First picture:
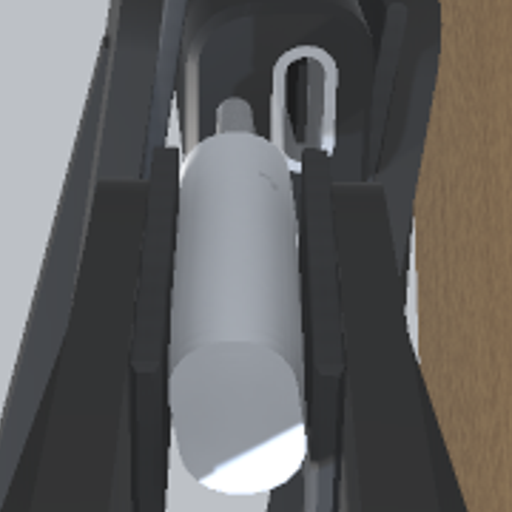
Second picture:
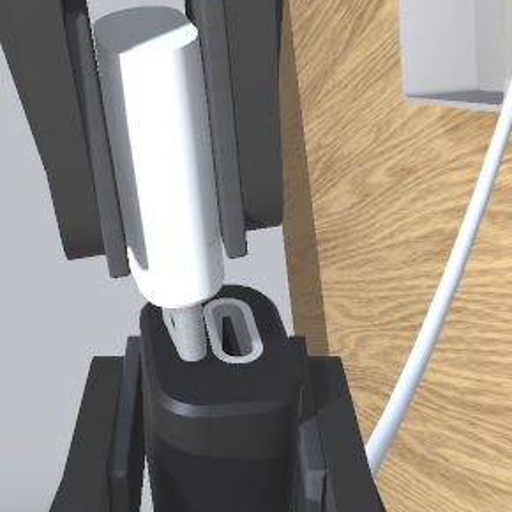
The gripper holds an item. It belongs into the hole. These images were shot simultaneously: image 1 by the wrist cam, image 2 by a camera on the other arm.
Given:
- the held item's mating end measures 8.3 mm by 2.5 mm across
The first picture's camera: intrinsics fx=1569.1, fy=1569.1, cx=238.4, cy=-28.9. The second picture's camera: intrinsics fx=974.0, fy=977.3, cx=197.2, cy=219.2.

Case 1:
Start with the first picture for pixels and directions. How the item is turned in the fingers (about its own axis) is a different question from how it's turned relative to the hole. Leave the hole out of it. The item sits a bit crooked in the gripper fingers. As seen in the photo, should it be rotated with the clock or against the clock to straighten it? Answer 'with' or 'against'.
with

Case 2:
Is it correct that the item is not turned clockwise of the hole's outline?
Yes

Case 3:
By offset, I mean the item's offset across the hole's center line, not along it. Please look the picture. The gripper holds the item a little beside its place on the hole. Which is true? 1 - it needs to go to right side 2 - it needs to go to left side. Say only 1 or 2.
1

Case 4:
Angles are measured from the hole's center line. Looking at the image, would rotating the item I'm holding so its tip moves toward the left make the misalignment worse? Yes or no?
No

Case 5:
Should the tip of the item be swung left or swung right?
It should be swung left.

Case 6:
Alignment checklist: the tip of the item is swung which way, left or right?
right

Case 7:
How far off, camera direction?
1.0 mm too far from the camera.

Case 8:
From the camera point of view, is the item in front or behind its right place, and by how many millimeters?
Behind, 1.0 mm

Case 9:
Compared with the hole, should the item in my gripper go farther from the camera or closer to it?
It should go closer to the camera.
